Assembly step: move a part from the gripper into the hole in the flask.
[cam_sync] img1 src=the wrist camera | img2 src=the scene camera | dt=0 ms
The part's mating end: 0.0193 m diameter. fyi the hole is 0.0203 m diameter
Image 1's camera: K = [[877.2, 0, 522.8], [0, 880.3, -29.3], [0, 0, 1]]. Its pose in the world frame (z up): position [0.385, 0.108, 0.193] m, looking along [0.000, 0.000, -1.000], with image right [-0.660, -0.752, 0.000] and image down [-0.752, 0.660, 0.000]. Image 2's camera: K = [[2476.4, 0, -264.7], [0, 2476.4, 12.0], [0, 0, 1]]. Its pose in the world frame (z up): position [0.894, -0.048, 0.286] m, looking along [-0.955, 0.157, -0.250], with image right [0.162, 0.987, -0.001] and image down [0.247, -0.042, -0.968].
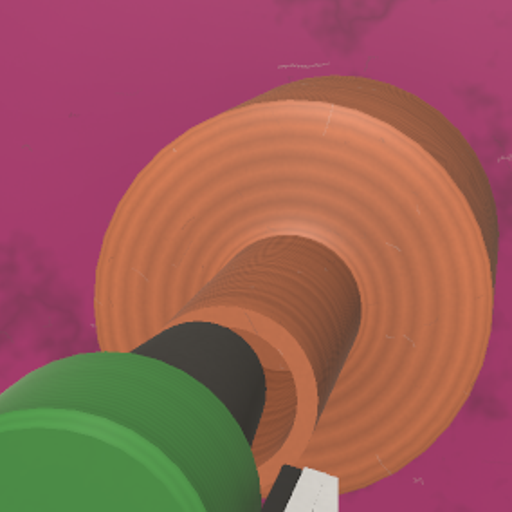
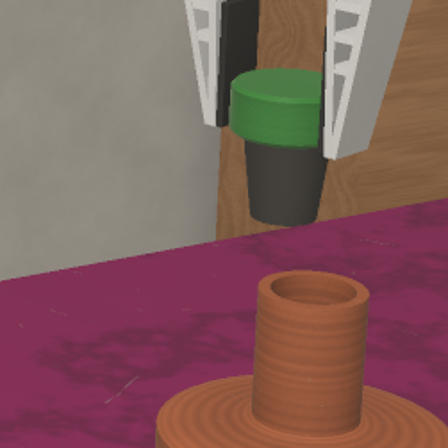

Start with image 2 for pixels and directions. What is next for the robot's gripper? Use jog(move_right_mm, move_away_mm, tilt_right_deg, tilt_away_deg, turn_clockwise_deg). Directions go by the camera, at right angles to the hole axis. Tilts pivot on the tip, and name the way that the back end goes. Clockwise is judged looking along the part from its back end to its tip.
jog(7.9, 9.6, 0, 0, 0)
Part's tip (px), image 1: x=198, y=389
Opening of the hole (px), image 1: x=222, y=401
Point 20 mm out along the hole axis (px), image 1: x=162, y=487
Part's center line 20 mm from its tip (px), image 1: x=114, y=496
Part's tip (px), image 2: x=283, y=215
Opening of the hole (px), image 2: x=313, y=289
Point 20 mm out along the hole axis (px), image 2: x=318, y=210
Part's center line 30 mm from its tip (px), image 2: x=290, y=92
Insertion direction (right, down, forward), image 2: [0.00, 0.97, 0.25]
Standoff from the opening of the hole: 21.2 mm
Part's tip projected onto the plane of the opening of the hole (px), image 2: x=278, y=301
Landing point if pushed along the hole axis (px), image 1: x=255, y=315
